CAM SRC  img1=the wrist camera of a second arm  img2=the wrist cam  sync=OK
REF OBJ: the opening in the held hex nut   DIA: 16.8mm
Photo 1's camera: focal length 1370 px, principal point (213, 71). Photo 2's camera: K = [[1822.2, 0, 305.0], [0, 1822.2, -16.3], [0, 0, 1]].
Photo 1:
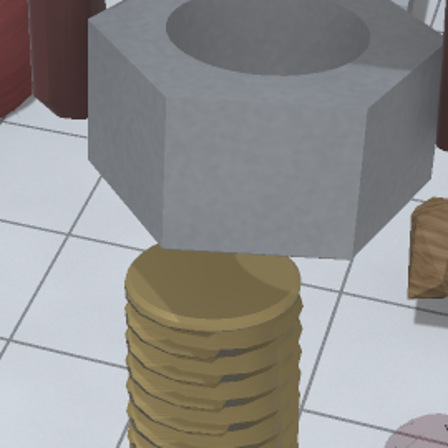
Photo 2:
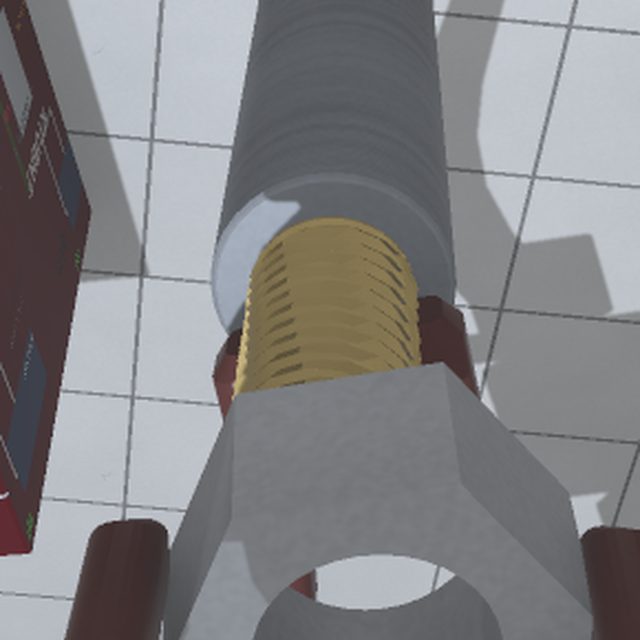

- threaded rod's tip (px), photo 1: (213, 273)
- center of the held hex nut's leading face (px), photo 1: (258, 172)
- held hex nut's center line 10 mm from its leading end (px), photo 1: (265, 68)
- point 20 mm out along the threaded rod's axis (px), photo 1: (213, 61)
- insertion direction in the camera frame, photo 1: [0.00, 0.92, 0.39]
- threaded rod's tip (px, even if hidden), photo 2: (324, 479)
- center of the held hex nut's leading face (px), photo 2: (367, 519)
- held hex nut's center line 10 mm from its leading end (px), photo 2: (374, 617)
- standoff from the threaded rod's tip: 9 mm
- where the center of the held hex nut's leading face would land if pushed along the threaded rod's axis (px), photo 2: (368, 449)
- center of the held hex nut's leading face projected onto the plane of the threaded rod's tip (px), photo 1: (257, 261)
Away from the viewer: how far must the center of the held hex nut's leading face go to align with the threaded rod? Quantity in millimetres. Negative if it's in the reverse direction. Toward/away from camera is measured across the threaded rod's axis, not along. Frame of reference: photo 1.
-2
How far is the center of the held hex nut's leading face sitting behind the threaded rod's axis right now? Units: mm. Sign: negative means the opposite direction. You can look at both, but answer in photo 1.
2
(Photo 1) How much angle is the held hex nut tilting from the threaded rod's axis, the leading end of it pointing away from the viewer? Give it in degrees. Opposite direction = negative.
4
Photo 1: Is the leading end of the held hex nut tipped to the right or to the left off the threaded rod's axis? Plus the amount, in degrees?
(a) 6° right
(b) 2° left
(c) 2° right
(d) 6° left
b
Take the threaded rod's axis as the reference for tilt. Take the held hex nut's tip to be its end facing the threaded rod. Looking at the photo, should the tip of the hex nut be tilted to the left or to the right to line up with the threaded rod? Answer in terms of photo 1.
To the right.
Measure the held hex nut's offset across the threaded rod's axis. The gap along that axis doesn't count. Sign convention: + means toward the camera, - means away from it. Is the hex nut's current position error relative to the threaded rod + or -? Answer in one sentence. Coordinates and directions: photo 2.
The error is +.
